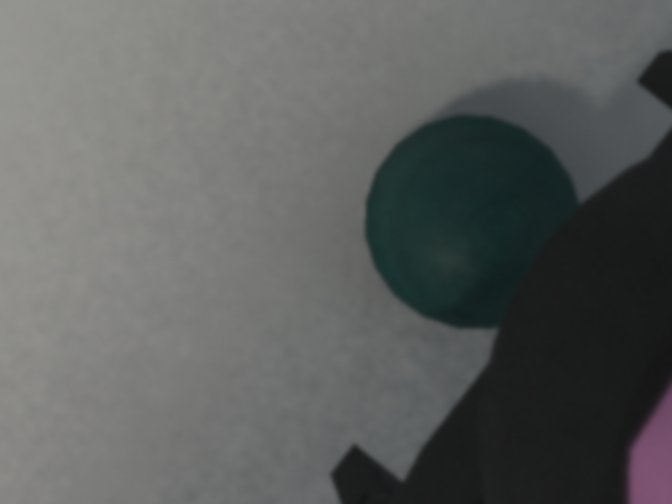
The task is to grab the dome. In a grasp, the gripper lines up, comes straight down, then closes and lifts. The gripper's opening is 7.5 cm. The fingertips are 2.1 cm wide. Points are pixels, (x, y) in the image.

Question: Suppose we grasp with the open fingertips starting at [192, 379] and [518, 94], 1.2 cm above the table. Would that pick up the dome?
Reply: No
